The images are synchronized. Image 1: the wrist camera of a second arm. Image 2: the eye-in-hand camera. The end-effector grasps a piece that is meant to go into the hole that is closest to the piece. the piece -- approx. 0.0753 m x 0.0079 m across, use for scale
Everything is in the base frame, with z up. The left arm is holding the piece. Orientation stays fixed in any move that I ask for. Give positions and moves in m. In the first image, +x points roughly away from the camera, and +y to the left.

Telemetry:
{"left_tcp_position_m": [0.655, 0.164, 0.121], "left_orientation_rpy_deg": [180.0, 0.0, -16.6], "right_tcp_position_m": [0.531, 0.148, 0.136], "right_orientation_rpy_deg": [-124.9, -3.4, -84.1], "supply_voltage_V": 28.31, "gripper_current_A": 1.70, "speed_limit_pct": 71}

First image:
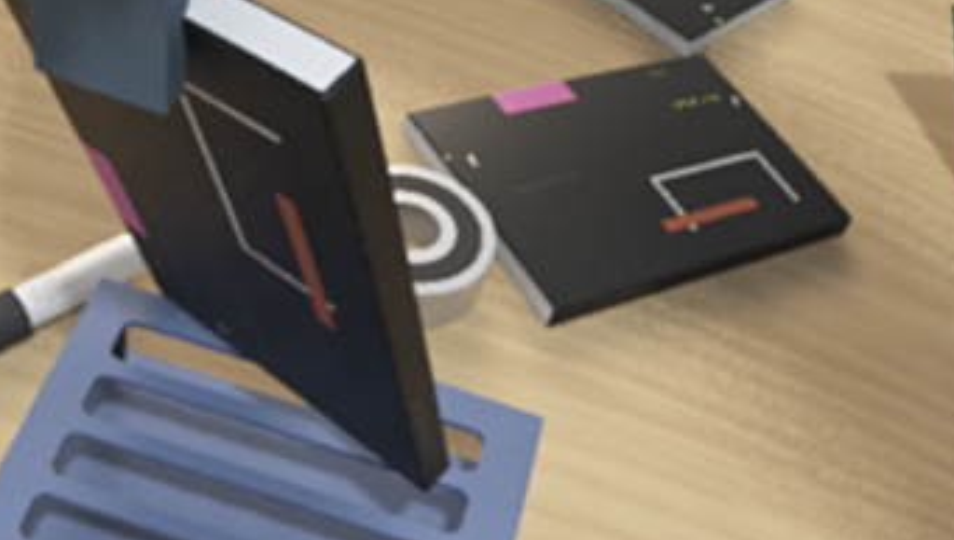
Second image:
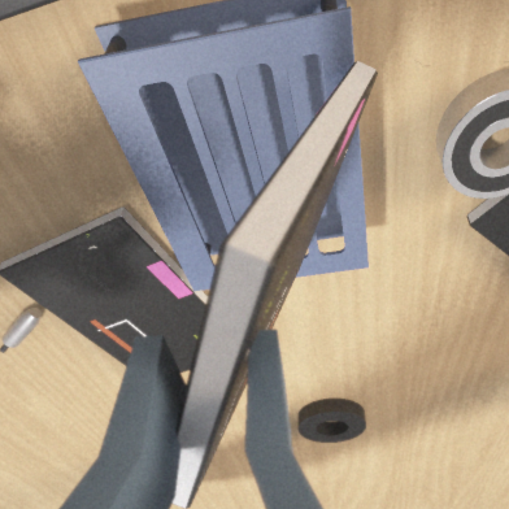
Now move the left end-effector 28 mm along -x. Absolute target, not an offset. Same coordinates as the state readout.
[0.627, 0.164, 0.121]
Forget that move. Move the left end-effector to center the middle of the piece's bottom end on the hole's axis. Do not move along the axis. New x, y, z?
[0.654, 0.163, 0.121]
